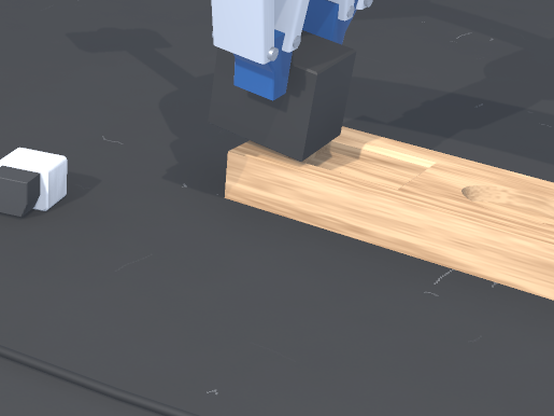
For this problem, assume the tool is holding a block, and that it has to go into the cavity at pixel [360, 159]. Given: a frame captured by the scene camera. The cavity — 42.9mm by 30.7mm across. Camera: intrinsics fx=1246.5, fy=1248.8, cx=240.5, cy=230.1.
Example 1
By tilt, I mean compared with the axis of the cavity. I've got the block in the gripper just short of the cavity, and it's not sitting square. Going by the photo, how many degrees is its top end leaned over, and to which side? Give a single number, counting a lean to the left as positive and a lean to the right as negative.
-4°
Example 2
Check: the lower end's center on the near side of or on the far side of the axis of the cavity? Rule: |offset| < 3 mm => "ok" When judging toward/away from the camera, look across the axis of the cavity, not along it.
Far side
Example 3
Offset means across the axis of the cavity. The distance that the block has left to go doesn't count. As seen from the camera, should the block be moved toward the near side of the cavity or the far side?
near
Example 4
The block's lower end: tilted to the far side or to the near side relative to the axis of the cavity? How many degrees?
8° to the far side
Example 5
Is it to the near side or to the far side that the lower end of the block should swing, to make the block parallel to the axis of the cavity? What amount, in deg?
8° to the near side
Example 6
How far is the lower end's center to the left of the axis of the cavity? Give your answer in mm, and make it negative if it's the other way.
33.3
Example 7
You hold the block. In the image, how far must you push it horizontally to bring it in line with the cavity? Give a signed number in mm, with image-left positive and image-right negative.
-33.3 mm
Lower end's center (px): (274,129)
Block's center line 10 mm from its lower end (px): (278,106)
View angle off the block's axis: 63°
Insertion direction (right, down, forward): [-0.07, 0.91, 0.41]
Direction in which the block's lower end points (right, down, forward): [-0.13, 0.84, 0.53]
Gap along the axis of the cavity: 5.8 mm
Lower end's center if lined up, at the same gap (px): (362,145)
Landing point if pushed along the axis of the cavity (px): (273,144)
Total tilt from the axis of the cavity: 8°
